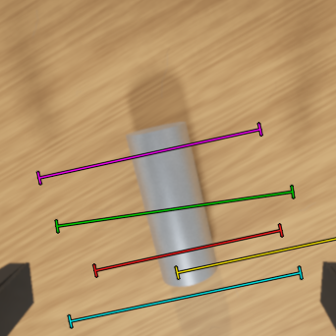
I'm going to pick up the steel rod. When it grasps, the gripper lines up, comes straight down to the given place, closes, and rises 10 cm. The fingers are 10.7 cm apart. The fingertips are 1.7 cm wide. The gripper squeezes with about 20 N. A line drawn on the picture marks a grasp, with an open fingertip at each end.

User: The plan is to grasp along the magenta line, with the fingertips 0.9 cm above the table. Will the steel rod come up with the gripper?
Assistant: Yes
